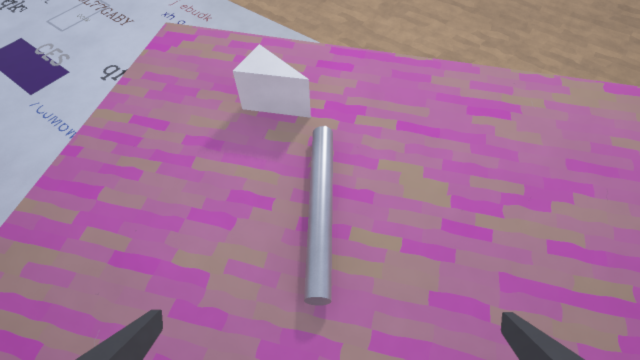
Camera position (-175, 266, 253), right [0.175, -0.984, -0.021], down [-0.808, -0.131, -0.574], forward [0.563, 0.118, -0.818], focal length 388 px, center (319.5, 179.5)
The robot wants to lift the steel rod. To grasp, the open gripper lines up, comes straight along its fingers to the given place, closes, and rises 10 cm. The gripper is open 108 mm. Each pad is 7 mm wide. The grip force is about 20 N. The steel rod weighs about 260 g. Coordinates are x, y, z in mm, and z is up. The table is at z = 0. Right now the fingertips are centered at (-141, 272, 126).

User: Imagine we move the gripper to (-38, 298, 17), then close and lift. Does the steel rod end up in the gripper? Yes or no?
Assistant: No

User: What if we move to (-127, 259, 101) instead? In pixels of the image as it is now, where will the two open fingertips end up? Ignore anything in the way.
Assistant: (231, 305) and (511, 307)

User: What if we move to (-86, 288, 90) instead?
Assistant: (203, 219) and (429, 219)
